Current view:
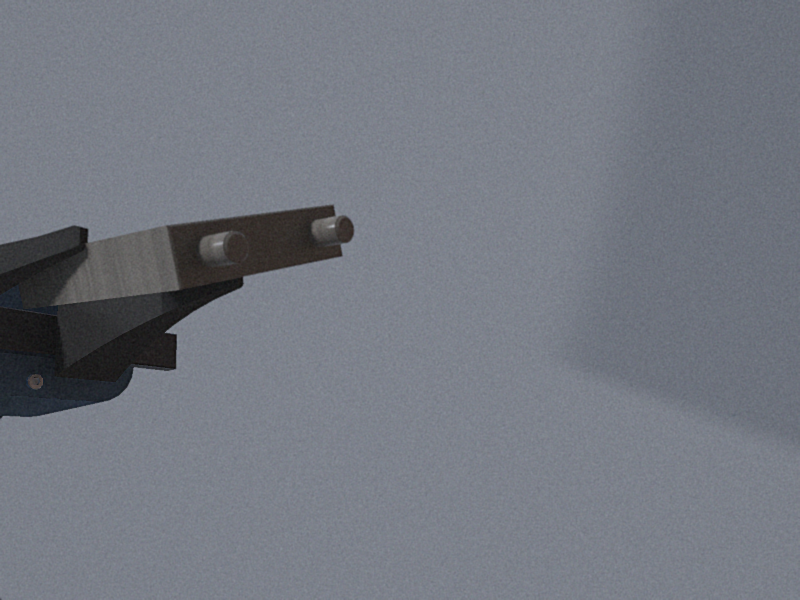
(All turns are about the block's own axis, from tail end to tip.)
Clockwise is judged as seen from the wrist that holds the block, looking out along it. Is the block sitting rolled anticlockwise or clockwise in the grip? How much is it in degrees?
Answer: 20° clockwise

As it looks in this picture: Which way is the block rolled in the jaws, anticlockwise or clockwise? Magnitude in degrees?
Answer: 20° anticlockwise

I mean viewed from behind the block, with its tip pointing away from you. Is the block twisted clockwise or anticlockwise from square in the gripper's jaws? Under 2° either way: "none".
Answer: Clockwise
